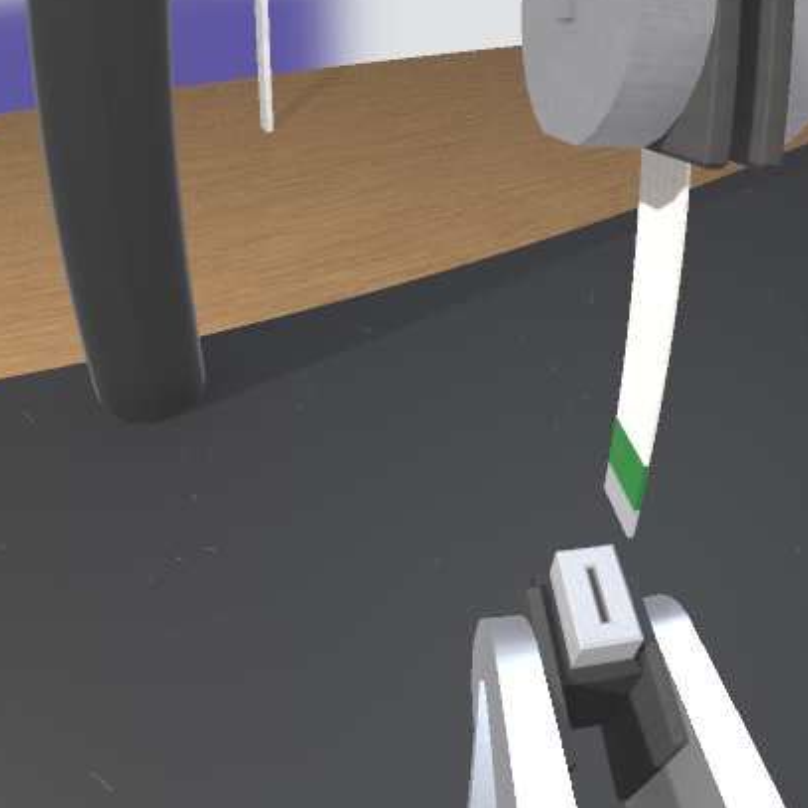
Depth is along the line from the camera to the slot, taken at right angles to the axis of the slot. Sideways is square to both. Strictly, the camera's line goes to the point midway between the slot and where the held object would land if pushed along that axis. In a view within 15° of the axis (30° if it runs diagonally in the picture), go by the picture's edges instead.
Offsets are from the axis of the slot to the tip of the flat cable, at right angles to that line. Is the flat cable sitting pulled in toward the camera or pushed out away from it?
Pushed out away from the camera, 1.9 mm.
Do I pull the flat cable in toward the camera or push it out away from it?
Pull it in toward the camera, 1.9 mm.
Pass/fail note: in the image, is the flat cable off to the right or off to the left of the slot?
Off to the left
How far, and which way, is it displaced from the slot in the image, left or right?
1.3 mm left
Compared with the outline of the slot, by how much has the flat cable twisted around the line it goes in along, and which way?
Anticlockwise, 3°.
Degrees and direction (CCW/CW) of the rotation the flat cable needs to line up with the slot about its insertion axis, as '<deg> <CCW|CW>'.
3 CW
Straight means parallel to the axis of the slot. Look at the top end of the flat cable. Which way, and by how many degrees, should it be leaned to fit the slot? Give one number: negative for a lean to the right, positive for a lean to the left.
-5°
